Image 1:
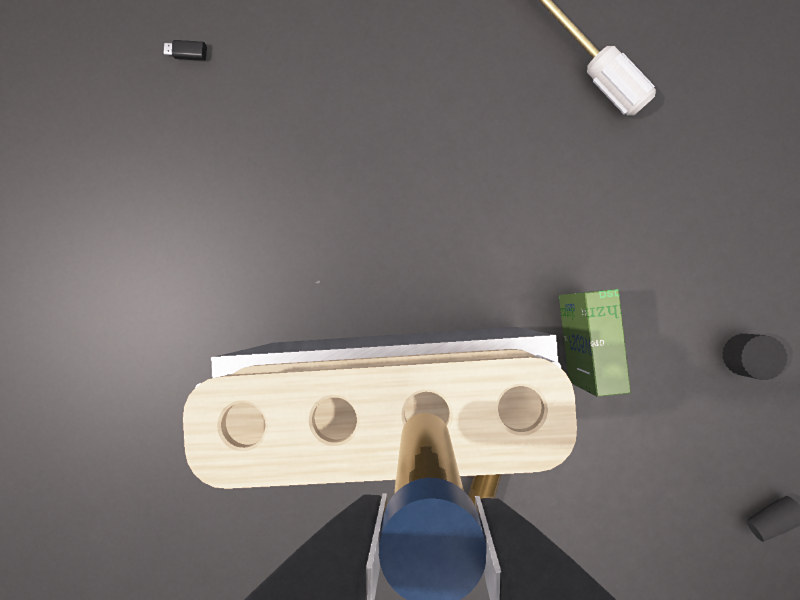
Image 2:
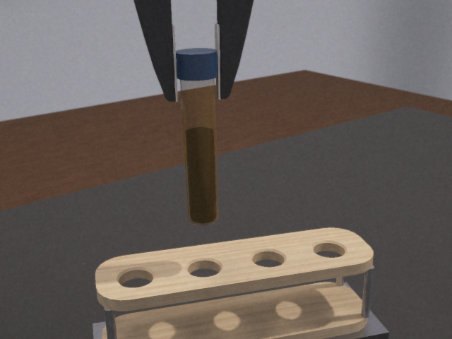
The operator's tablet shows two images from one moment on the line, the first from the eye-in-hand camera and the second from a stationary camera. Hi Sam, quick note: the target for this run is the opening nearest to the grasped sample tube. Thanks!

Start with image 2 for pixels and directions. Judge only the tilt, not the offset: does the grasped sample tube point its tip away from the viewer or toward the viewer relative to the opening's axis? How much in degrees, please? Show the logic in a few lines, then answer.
Tip at (203, 219)
50 mm back along its center line: (199, 131)
If it were straight, that would be at (200, 131)
The difference has a component of 0.1 px away from the viewer
At about 0.57 px/mm, that's 0.1 / 0.57 = 0.2 mm
Its rear end leans asin(0.2 / 50) = 0° that way
=> 0°

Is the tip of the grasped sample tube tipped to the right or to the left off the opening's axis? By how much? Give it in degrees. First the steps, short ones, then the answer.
Tip at (203, 219)
50 mm back along its center line: (199, 131)
If it were straight, that would be at (200, 131)
The difference has a component of 1.4 px to the left
At about 1.95 px/mm, that's 1.4 / 1.95 = 0.7 mm
Its rear end leans asin(0.7 / 50) = 1° that way, so its tip points to the right
=> right, 1°

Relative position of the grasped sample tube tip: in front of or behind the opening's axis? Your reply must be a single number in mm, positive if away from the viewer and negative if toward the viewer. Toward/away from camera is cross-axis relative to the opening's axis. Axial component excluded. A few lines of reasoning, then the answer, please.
Tip at (203, 219), opening at (204, 267)
Gap along the axis ≈ 28.8 mm
Pushed straight in, it lands at (204, 265)
Its miss has a component of 1.9 px away from the viewer
Scale that way ≈ 0.93 px/mm
Offset = 1.9 / 0.93 = 2.0 mm
=> 2.0

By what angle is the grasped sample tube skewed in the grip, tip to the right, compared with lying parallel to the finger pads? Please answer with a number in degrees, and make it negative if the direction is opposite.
1
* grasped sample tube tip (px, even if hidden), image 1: (425, 436)
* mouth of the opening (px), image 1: (427, 415)
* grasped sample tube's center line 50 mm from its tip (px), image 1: (428, 482)
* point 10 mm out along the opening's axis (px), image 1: (427, 420)
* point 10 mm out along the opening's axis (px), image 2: (203, 251)
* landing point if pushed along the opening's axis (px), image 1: (425, 419)
